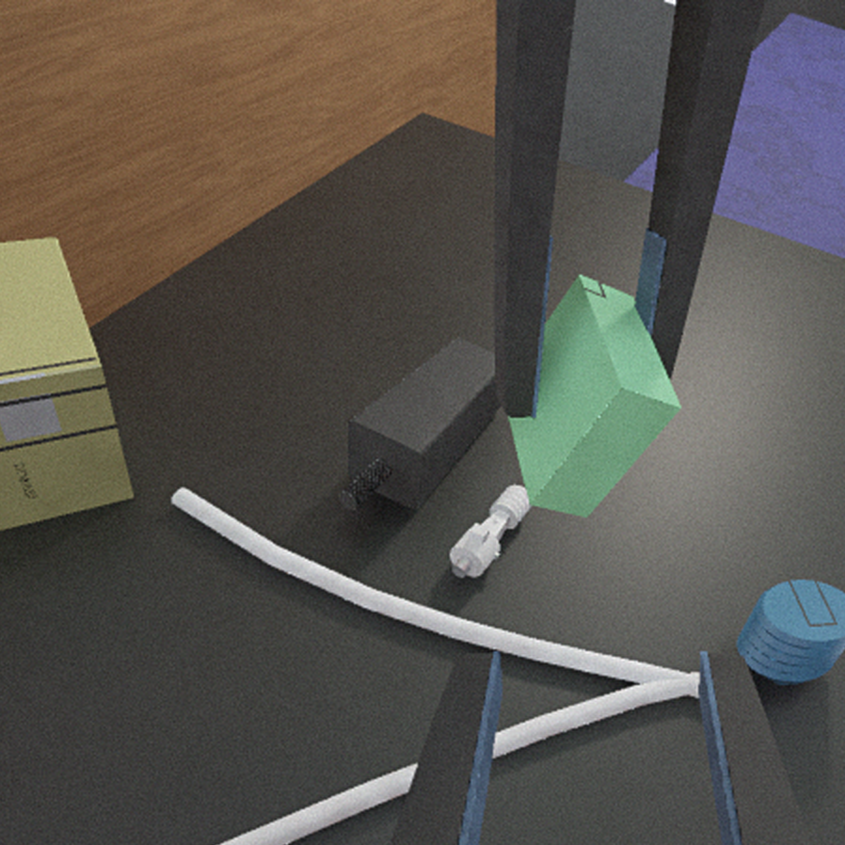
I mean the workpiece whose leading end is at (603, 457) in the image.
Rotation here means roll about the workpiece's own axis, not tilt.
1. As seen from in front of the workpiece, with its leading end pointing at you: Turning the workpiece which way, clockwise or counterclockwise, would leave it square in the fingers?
Counterclockwise

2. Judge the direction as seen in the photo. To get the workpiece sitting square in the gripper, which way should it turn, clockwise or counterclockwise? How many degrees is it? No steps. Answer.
Counterclockwise, 21°
